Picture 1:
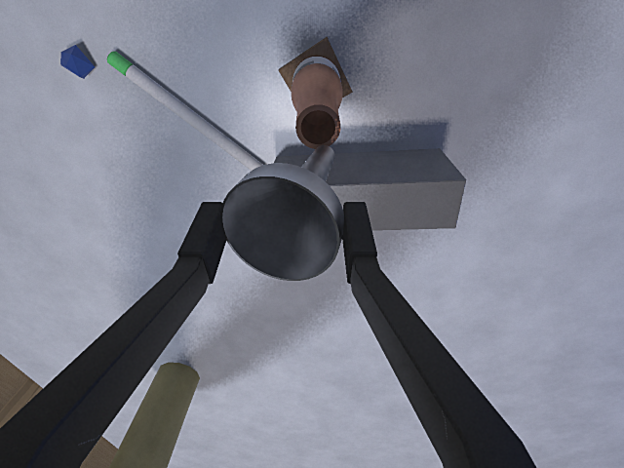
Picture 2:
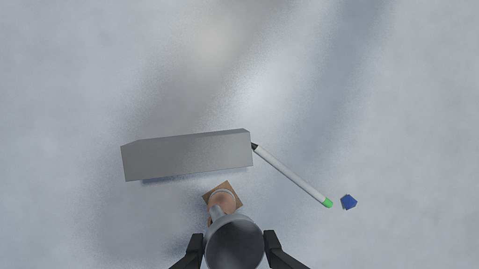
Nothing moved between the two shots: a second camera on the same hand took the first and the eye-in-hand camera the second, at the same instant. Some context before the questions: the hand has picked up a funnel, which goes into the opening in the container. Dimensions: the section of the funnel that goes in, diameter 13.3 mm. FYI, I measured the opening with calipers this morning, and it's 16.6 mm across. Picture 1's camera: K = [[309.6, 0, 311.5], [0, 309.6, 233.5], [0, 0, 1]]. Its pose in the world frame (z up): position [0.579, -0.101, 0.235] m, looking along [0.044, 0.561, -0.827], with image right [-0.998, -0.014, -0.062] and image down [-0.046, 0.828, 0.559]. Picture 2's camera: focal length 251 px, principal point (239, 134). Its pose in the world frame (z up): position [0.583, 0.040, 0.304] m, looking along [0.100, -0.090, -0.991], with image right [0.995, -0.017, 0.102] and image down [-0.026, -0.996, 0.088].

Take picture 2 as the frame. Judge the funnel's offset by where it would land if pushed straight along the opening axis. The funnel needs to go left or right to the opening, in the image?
Right
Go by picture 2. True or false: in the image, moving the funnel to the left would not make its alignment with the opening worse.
False
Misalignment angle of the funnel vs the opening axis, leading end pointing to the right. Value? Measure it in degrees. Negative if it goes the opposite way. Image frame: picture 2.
-14.7
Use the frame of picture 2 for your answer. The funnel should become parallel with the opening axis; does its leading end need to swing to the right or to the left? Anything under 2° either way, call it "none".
Right
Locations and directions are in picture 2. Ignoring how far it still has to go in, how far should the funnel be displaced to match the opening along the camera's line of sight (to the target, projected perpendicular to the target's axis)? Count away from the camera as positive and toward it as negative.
+11.6 mm
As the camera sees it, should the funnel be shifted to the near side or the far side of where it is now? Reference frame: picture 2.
the far side
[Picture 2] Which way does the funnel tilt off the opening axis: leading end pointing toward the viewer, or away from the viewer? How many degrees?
2.2° toward
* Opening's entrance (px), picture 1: (318, 128)
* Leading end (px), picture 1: (324, 155)
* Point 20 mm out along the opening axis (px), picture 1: (318, 145)
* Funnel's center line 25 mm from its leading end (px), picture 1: (312, 176)
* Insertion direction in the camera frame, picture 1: [0.00, -0.65, 0.76]
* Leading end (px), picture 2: (215, 210)
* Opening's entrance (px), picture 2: (219, 223)
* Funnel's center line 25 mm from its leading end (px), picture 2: (221, 221)
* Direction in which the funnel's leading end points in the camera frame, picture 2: [-0.28, -0.06, 0.96]
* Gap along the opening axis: 3.7 mm
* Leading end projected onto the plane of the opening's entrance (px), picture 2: (215, 209)
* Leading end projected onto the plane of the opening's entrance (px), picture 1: (324, 152)
